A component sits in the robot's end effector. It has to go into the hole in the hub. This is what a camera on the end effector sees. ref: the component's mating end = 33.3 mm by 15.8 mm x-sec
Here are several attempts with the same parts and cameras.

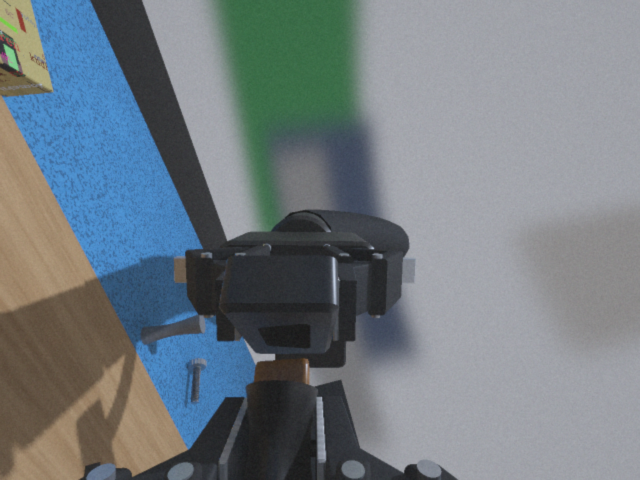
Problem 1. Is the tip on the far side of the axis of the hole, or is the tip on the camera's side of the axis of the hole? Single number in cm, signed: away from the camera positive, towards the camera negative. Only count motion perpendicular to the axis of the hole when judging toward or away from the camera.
0.0
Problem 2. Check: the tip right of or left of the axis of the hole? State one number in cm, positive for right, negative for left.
0.0
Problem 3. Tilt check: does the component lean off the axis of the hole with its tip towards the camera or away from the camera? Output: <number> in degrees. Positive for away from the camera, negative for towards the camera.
0
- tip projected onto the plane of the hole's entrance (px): x=286, y=337
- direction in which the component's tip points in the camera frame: [-0.01, -0.85, 0.52]

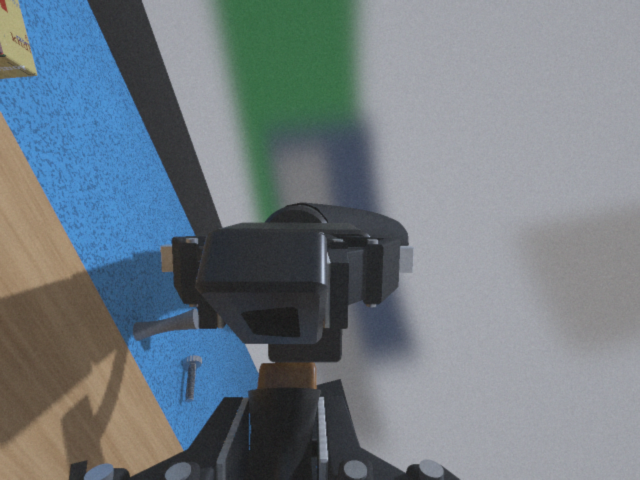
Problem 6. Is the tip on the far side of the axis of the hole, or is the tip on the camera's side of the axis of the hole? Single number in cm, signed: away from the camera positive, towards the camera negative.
0.8
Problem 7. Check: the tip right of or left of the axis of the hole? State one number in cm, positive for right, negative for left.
0.4
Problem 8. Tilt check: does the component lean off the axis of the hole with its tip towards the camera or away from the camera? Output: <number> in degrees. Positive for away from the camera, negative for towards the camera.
-3
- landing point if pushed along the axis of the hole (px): x=286, y=331
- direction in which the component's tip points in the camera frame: [0.00, -0.88, 0.48]

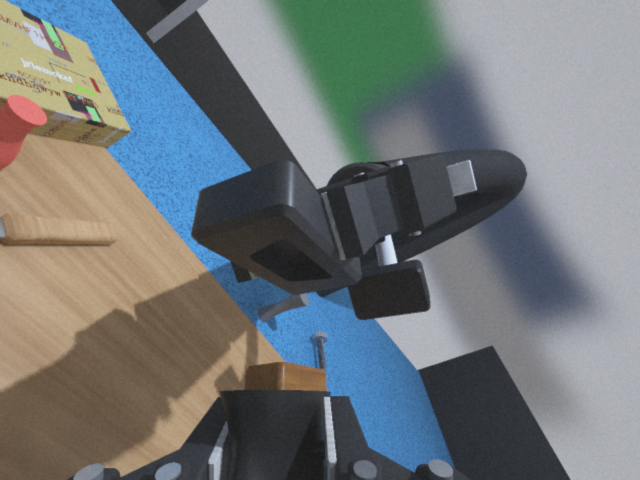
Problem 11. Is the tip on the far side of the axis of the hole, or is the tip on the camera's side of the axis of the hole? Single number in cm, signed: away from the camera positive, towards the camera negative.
1.4
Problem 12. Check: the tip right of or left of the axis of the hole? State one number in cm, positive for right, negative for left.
-0.1
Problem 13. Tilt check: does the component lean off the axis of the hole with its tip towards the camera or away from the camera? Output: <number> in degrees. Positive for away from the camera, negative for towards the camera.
0
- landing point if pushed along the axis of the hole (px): x=288, y=280
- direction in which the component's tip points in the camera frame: [-0.03, -0.88, 0.48]

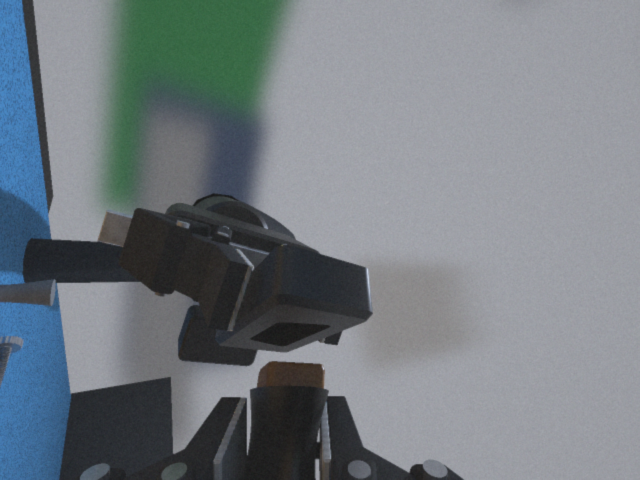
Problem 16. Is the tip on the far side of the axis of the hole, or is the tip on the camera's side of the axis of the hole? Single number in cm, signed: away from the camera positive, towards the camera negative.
0.1
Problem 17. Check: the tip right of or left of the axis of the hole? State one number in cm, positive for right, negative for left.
0.1
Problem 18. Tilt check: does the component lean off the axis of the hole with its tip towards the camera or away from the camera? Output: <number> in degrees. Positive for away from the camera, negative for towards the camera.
-2
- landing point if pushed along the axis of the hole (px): x=289, y=335
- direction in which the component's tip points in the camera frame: [0.05, -0.86, 0.50]
